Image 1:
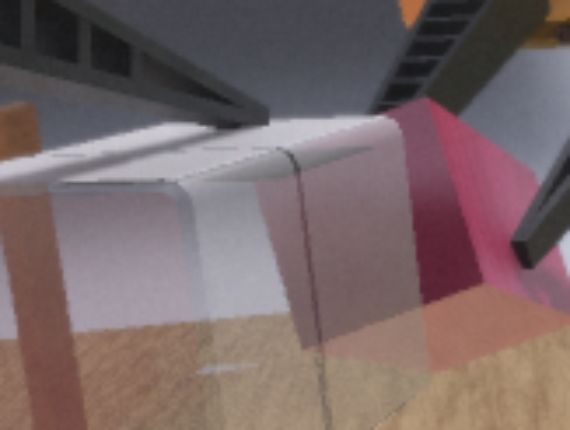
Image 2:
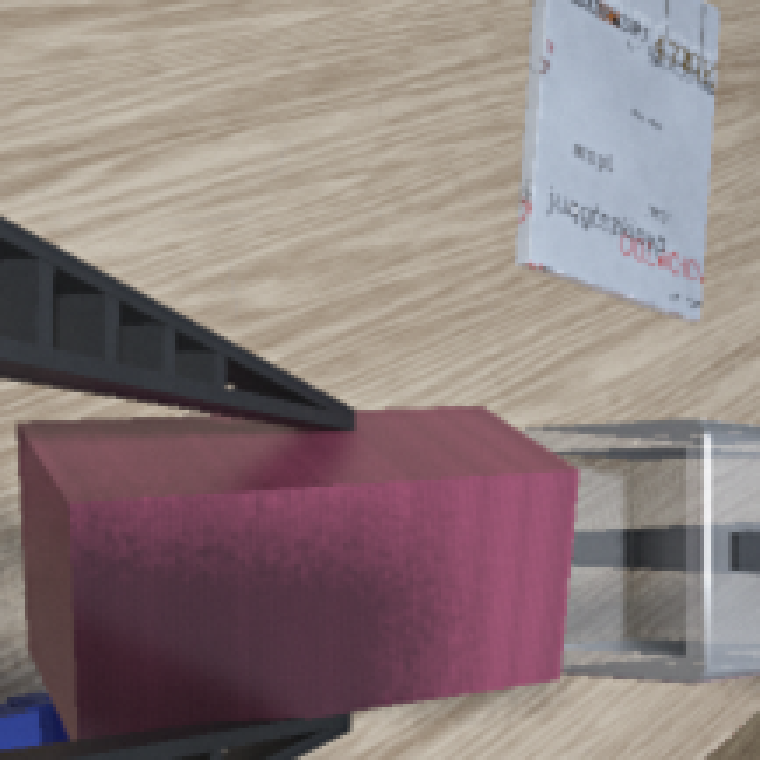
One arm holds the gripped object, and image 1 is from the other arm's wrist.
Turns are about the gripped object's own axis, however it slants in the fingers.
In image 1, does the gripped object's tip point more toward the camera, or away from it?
Toward
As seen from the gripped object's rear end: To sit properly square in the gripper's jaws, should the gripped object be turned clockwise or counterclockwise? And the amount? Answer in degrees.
Counterclockwise, 20.9°
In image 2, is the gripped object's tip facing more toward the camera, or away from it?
Away
